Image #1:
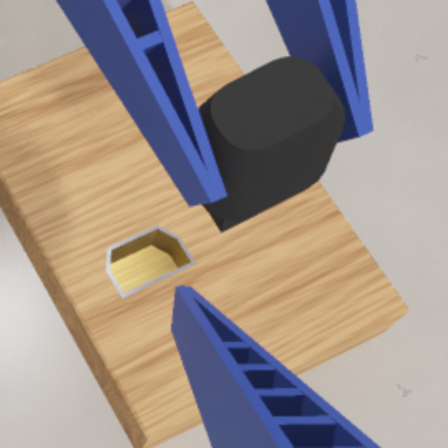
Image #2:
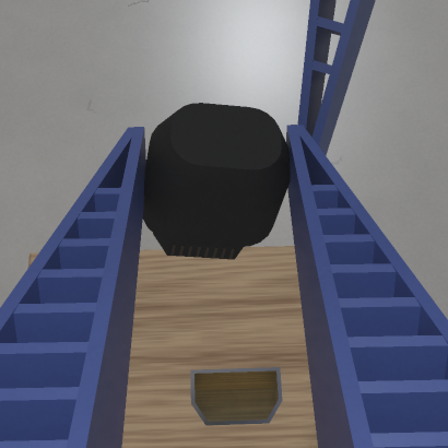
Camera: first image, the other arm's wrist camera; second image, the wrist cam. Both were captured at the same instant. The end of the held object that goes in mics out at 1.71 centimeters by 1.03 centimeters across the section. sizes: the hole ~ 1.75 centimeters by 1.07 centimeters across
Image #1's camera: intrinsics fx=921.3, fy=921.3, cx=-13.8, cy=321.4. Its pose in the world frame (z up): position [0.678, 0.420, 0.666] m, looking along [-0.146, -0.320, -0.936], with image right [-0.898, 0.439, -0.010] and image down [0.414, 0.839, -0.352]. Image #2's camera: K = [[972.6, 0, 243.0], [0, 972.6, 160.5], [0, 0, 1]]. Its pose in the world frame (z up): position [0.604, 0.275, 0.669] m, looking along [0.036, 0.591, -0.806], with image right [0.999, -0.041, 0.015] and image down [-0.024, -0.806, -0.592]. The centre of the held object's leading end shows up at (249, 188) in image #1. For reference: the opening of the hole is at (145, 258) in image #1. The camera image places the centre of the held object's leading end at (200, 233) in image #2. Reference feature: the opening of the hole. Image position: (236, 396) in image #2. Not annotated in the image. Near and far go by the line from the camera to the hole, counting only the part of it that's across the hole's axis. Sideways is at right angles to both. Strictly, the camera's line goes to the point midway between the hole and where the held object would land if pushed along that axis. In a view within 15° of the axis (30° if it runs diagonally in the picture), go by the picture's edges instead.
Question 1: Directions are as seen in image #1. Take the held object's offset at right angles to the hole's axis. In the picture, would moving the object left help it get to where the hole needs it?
Yes

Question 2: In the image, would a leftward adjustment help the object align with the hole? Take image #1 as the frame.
Yes

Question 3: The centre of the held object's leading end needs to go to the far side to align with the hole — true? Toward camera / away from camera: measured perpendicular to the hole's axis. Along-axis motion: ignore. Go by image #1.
yes

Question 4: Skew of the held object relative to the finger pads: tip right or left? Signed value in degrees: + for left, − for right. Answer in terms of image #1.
-9.0

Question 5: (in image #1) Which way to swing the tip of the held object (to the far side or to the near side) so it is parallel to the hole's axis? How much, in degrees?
near side, 6.5°

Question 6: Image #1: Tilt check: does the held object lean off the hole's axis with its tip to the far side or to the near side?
far side

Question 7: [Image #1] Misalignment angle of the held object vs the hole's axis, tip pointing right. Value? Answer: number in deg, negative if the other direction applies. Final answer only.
6.3

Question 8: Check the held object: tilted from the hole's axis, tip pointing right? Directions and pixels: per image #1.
yes
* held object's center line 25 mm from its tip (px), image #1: (267, 117)
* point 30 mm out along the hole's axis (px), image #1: (169, 195)
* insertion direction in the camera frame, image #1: [0.01, 0.35, 0.94]
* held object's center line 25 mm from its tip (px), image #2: (222, 151)
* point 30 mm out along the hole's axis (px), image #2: (238, 331)
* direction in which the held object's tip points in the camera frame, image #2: [-0.17, 0.58, 0.80]
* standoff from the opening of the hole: 4.62 cm
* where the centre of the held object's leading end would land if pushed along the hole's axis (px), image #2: (205, 346)
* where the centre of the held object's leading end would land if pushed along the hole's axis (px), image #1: (196, 289)
